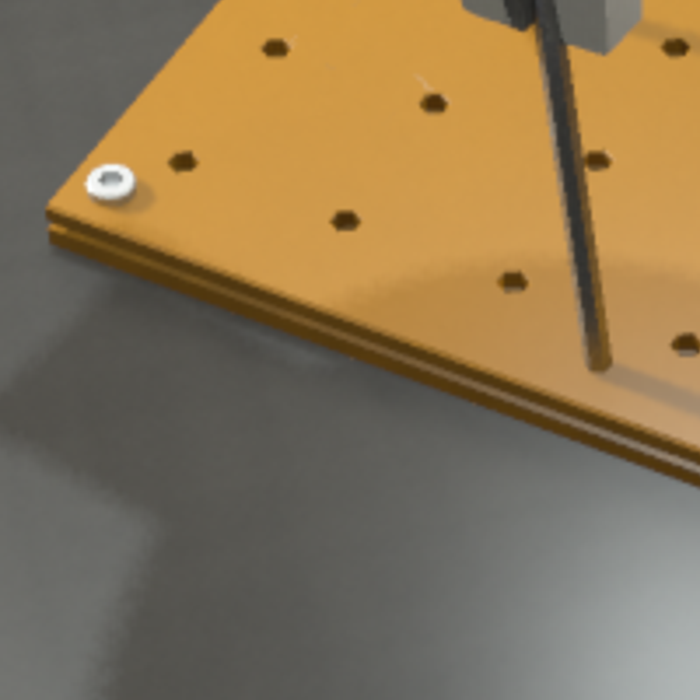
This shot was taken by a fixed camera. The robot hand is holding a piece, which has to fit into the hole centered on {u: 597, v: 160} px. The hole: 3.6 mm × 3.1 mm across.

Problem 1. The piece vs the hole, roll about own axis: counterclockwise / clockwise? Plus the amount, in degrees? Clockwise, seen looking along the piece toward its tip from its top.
Hard to tell from this view: somewhere between 46° clockwise and 2° clockwise. I'd look again from closer, or from another side.
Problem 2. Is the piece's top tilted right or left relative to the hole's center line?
left
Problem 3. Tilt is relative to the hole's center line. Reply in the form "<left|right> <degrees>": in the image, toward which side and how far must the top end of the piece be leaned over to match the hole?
right 8
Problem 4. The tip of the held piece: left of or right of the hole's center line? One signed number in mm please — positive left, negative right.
-1.0
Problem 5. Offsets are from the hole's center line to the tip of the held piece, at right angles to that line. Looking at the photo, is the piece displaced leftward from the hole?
No
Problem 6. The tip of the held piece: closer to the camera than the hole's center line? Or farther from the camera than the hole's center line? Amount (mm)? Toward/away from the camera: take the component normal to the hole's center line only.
31.9 mm closer
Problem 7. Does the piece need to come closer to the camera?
No.
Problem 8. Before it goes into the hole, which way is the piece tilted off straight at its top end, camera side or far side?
Far side
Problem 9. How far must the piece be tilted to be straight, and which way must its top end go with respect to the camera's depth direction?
4 degrees, top end toward the camera
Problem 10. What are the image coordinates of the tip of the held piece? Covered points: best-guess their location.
[598, 365]
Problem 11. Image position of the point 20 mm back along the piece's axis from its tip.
[578, 226]
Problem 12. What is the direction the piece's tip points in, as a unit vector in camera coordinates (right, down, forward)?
[0.11, 0.73, 0.67]
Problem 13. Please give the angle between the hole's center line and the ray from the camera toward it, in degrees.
46
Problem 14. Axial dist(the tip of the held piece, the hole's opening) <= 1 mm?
yes
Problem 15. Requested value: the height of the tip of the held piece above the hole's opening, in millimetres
0.3
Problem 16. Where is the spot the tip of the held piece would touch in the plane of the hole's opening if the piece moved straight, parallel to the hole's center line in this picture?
[598, 367]
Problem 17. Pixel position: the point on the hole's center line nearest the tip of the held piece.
[597, 158]
